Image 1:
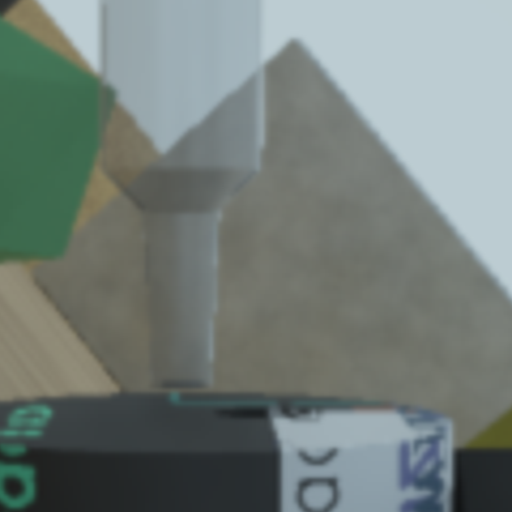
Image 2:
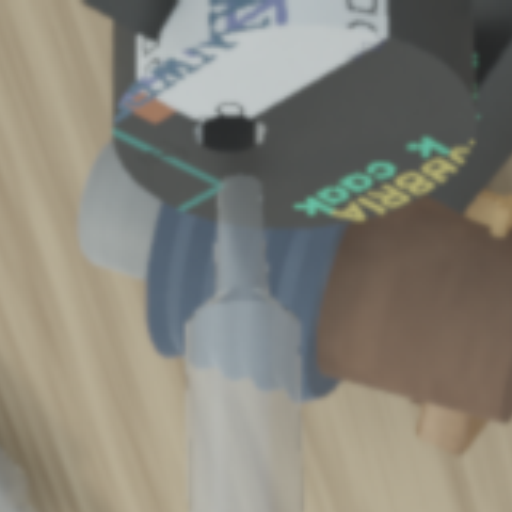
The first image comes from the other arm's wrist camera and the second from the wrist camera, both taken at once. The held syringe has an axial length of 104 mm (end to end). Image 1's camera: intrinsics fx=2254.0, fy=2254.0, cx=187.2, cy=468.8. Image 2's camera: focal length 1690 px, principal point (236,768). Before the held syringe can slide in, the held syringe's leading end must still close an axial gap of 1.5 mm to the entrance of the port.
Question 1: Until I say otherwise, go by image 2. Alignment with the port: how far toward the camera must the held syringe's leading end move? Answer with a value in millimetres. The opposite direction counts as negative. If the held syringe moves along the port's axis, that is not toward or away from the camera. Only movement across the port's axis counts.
+7
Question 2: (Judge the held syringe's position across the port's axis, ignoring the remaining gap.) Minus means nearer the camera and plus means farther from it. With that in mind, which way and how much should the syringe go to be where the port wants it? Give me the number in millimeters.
-7 mm
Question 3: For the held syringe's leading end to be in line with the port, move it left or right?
Left
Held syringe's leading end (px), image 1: (180,385)
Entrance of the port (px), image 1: (263,413)
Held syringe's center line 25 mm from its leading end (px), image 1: (180,31)
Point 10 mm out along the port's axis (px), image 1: (264,269)
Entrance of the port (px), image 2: (229,133)
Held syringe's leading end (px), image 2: (239,186)
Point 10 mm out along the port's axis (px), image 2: (231,227)
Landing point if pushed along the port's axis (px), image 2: (239,172)
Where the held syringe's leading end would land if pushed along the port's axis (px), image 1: (180,406)
